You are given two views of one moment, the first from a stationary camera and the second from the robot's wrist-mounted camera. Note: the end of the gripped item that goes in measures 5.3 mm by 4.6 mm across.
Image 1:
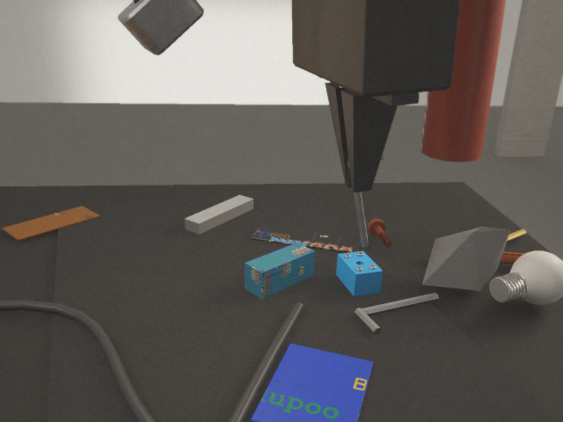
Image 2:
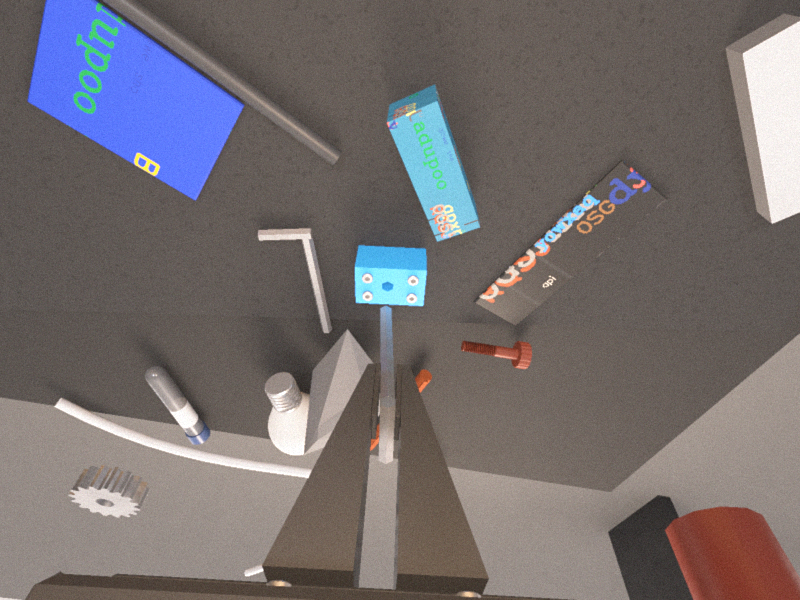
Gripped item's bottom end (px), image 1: (364, 245)
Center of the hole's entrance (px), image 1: (359, 263)
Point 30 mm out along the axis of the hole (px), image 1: (363, 223)
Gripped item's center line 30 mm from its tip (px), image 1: (359, 206)
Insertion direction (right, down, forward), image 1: [-0.03, 0.92, 0.38]
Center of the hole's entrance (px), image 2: (387, 286)
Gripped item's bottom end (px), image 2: (385, 310)
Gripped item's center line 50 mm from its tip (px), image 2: (387, 387)
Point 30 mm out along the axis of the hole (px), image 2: (383, 334)
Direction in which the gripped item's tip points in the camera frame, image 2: [-0.03, -0.48, 0.88]
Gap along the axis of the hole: 13.3 mm
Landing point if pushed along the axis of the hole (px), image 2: (387, 290)
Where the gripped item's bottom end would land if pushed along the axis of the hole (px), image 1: (363, 262)
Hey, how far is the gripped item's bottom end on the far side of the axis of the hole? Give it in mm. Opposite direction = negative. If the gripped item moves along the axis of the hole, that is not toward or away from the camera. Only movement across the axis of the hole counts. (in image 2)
2.5
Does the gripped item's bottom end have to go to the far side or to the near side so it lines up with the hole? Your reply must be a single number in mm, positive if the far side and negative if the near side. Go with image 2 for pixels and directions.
-2.5
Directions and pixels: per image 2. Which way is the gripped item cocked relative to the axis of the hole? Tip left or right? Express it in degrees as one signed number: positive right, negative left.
-3
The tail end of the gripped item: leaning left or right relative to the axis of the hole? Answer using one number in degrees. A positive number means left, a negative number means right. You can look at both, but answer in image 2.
-3
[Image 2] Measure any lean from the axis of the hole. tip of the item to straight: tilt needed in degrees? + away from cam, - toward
-12°
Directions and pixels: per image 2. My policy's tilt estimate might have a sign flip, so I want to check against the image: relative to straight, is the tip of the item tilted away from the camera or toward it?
The tip is tilted away from the camera.
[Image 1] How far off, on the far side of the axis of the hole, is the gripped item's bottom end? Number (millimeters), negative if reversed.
1.1
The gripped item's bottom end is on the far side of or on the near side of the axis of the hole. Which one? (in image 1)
Far side
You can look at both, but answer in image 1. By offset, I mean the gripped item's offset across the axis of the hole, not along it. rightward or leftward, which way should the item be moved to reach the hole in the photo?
leftward
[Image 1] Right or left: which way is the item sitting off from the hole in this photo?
right
